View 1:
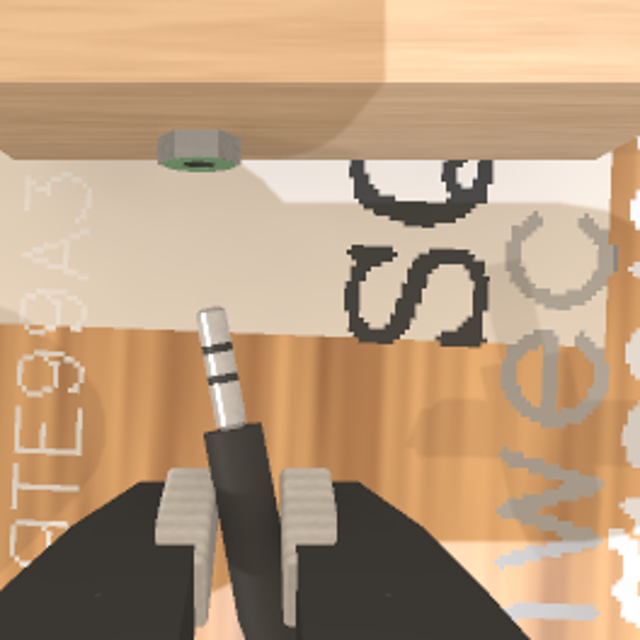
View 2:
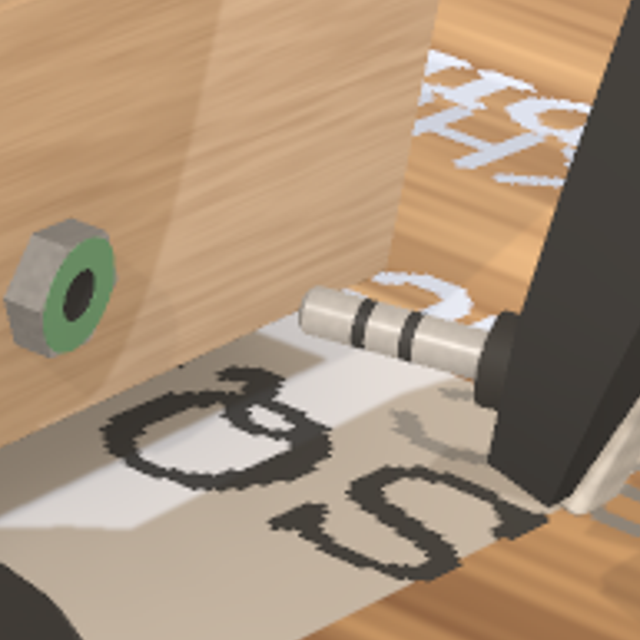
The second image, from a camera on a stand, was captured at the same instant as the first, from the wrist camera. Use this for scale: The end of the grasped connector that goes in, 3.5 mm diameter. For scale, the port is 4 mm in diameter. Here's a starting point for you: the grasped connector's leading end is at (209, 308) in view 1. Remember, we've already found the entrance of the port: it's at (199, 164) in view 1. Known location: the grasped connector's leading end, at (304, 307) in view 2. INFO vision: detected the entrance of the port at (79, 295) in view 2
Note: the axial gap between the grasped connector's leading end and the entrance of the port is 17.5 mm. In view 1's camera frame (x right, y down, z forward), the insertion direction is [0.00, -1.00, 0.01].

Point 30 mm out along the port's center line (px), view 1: (199, 413)
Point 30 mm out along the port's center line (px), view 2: (431, 433)
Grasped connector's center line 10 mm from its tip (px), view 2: (438, 343)
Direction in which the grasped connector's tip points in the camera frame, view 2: [-0.87, -0.30, 0.39]
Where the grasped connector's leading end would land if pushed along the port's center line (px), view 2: (101, 230)
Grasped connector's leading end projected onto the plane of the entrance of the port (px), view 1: (209, 156)

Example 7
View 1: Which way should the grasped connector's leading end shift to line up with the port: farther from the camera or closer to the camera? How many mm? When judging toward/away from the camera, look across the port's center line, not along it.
5 mm farther

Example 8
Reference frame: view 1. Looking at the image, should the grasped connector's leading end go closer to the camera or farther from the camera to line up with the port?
Farther

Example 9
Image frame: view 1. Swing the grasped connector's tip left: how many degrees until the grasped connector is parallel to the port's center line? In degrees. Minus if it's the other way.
-11

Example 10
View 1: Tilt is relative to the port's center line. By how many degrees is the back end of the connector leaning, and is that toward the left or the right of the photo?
11°, toward the right.

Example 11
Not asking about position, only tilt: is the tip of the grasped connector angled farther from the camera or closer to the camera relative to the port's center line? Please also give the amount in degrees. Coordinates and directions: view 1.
2° farther

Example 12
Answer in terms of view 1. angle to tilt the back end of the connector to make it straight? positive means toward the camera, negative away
-2°
